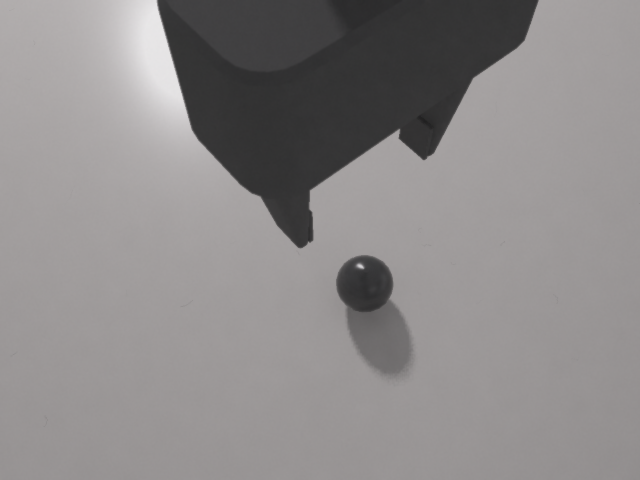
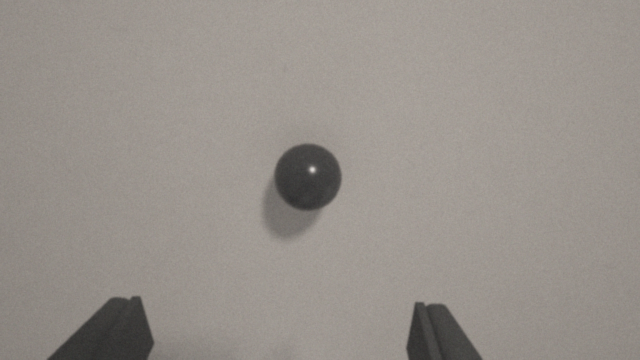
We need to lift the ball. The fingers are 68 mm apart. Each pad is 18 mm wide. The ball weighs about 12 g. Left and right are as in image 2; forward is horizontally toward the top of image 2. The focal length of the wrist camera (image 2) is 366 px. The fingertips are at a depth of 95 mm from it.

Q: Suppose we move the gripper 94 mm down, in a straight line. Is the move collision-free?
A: Yes

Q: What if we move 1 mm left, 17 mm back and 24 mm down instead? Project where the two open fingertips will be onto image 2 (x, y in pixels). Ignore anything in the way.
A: (186, 297) and (385, 301)

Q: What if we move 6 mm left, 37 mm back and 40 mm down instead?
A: (195, 302) and (362, 305)

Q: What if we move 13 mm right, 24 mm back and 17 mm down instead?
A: (224, 327) and (428, 331)

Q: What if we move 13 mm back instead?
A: (160, 352) and (405, 357)

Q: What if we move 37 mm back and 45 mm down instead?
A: (213, 295) and (377, 298)

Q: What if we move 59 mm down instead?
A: (210, 201) and (379, 204)

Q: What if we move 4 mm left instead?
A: (132, 319) and (393, 324)
